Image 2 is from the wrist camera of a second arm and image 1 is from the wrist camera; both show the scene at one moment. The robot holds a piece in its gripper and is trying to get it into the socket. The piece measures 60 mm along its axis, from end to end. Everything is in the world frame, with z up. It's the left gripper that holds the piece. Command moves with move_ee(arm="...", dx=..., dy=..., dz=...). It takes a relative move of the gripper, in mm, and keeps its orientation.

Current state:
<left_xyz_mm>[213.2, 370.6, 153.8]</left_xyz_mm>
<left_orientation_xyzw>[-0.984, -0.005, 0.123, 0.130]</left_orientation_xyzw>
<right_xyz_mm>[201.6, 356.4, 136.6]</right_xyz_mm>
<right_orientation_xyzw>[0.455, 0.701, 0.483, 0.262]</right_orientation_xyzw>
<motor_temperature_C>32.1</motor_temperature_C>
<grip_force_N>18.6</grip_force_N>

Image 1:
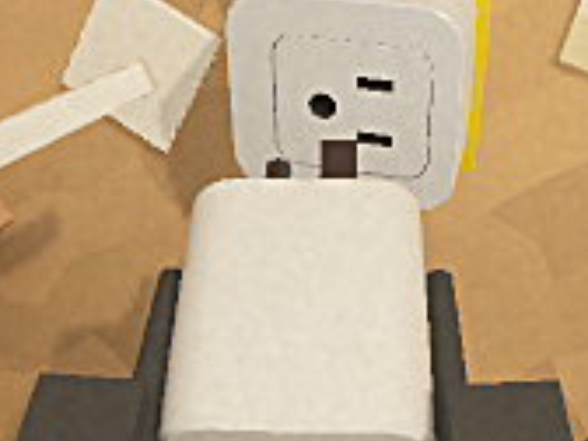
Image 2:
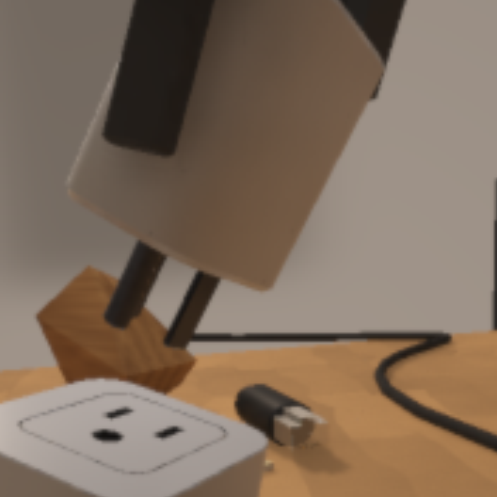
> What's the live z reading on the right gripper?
136.6 mm
